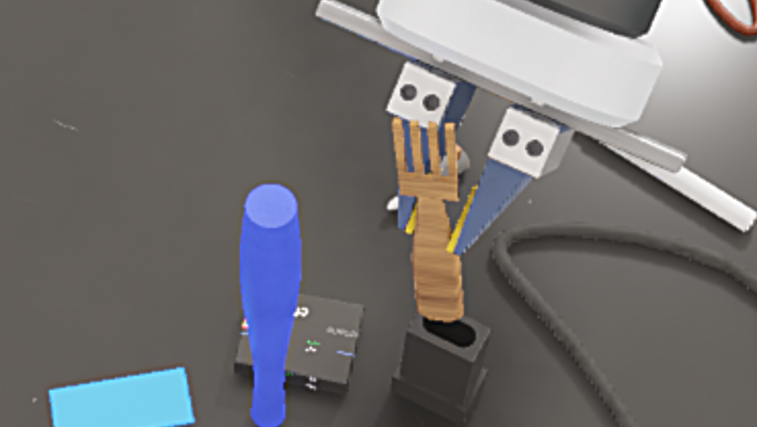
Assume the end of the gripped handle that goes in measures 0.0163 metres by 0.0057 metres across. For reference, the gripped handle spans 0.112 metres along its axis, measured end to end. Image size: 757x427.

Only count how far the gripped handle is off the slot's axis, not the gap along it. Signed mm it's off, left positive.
3.7 mm
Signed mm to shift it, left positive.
-3.7 mm
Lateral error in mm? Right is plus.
-3.7 mm
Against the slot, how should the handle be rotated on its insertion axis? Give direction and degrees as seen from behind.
Clockwise 17°
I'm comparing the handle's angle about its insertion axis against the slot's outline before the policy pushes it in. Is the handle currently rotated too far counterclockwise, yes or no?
Yes.
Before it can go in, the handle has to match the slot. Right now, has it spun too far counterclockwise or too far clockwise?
counterclockwise
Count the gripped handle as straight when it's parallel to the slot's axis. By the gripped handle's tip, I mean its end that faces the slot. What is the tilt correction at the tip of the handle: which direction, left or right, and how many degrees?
Left, 8°
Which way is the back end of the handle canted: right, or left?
It's canted left.
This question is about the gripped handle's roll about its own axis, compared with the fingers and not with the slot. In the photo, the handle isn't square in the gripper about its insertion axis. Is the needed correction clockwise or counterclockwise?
Clockwise
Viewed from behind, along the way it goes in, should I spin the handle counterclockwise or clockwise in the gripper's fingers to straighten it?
clockwise
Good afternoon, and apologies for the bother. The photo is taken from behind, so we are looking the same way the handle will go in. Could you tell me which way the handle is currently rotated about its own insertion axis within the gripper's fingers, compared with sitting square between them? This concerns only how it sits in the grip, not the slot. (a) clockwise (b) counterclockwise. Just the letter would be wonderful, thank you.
b
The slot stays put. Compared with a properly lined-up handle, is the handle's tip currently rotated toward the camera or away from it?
The tip is rotated 2° toward the camera.
